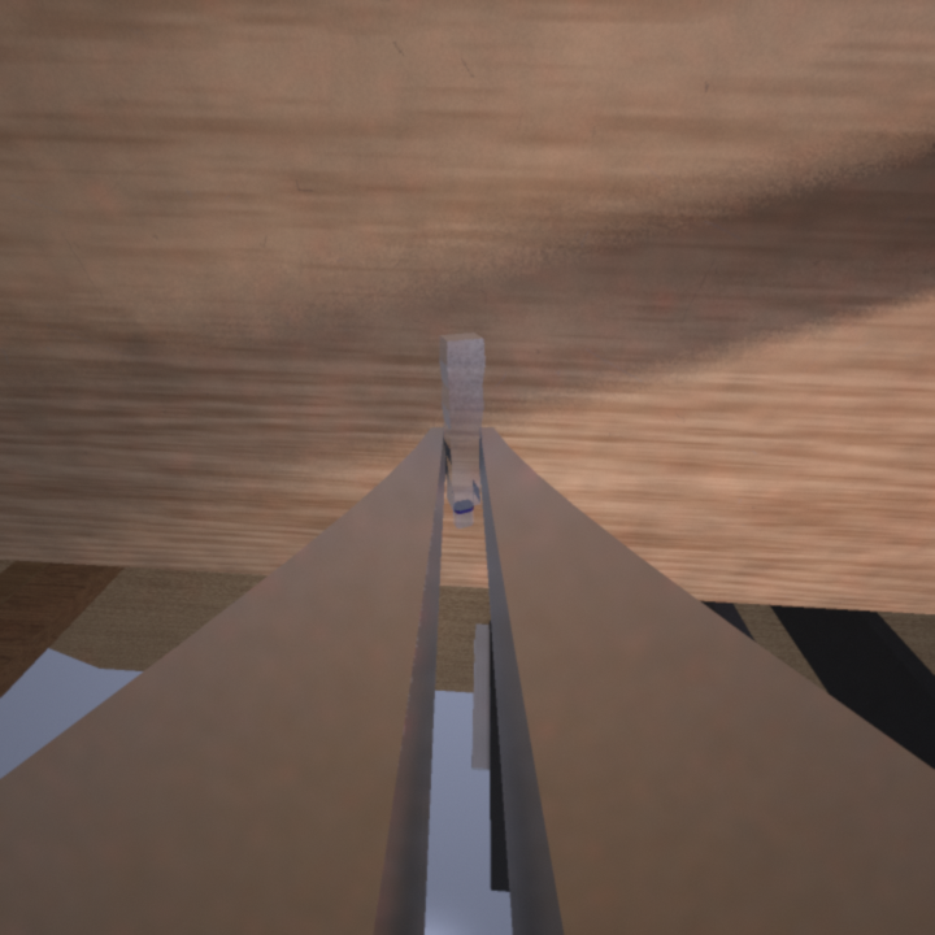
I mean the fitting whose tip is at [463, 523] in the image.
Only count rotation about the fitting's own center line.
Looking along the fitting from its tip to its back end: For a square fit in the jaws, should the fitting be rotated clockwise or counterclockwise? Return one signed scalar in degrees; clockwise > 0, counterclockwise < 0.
-18.2

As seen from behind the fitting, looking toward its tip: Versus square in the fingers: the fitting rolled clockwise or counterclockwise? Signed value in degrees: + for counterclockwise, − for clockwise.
18.2

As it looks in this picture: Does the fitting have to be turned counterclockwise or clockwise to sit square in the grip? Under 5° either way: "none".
clockwise
